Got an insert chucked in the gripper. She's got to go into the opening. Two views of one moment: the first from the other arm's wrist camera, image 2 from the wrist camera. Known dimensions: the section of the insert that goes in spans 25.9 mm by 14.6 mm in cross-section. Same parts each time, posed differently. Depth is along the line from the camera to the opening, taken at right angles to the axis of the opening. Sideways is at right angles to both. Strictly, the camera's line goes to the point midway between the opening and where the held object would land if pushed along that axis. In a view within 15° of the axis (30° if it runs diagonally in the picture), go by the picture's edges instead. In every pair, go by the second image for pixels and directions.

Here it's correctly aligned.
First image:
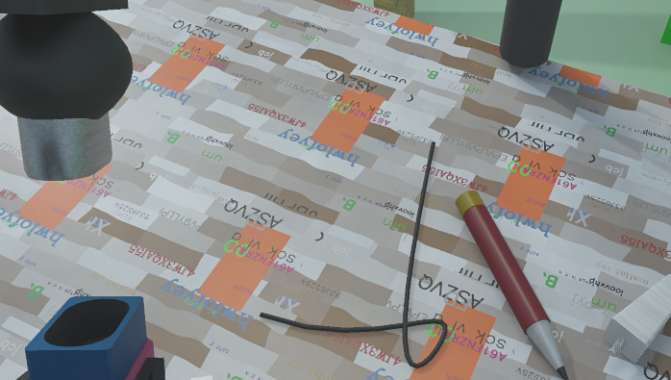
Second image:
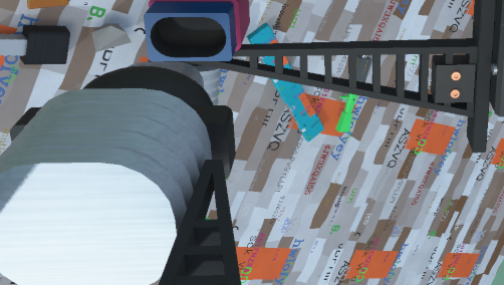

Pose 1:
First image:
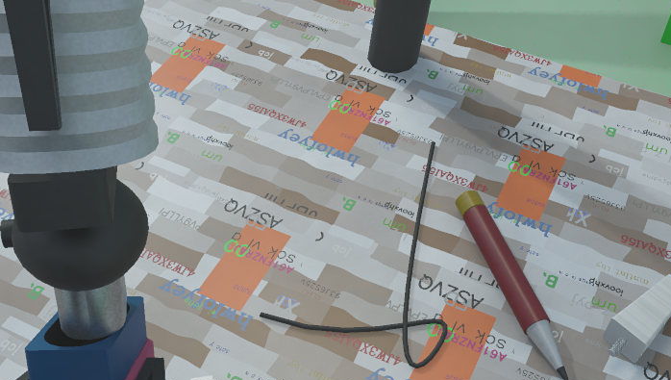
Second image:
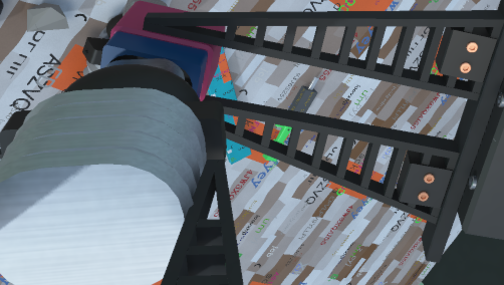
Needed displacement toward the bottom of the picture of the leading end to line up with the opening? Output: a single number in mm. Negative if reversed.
1.6
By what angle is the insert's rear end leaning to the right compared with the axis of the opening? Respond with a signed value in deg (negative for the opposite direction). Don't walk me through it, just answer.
6
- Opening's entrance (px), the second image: (148, 81)

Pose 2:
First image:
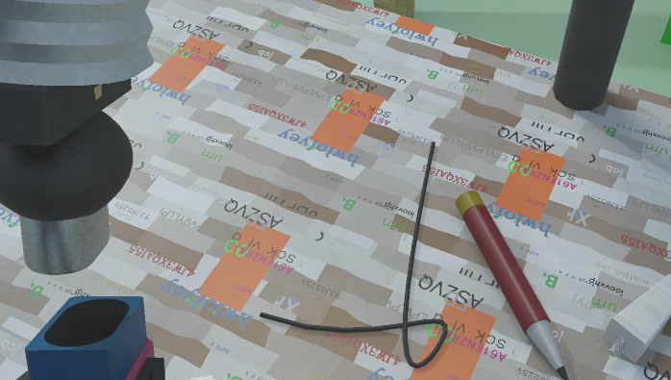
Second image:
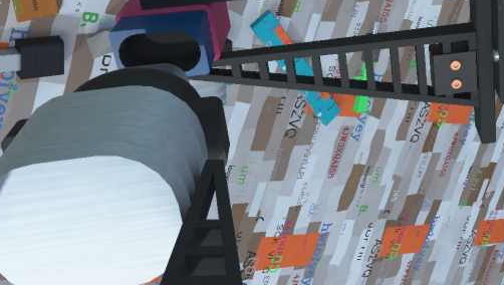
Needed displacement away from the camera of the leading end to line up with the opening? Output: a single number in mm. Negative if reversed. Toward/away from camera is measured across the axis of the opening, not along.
-2.2
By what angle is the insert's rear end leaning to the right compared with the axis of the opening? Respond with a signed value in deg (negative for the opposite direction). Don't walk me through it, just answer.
1
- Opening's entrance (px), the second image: (159, 53)

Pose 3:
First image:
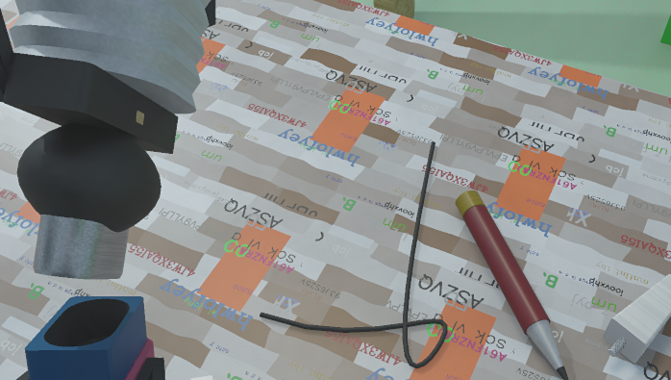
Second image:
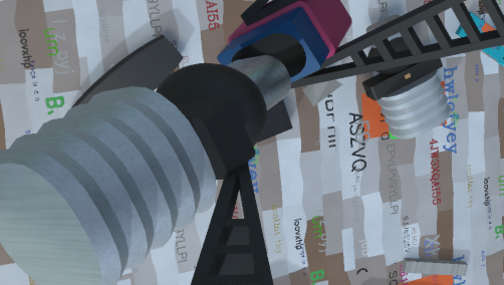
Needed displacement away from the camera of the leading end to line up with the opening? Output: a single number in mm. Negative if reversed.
2.2
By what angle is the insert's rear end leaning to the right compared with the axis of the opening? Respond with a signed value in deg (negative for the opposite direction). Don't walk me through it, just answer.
-15
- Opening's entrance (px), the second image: (268, 62)

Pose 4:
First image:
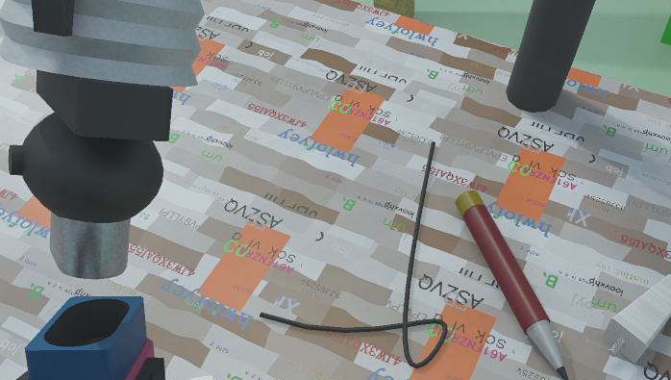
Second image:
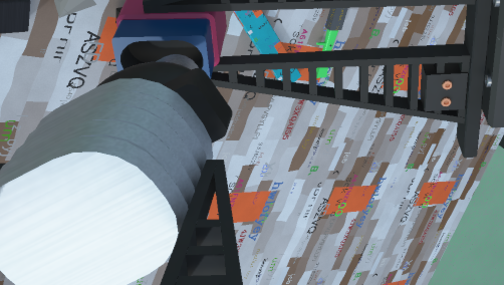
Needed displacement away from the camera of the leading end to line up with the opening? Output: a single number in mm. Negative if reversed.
3.8
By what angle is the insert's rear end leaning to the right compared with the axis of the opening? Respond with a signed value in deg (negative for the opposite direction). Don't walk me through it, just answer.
-5
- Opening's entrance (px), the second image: (162, 60)

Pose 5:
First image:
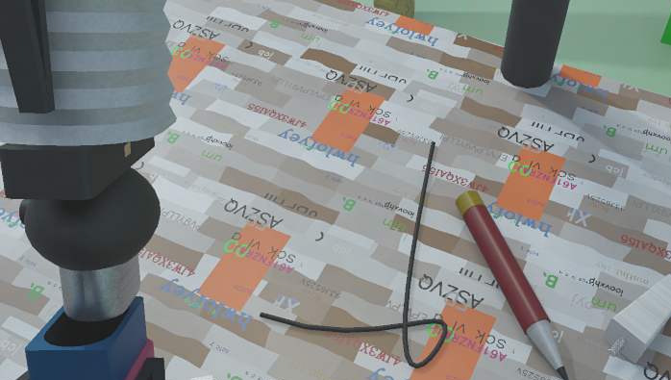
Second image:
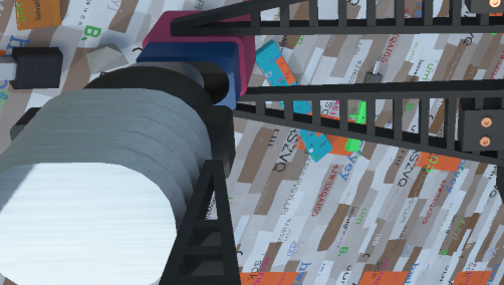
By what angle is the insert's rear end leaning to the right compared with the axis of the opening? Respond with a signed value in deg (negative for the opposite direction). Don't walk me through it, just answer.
0
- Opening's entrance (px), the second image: (186, 83)
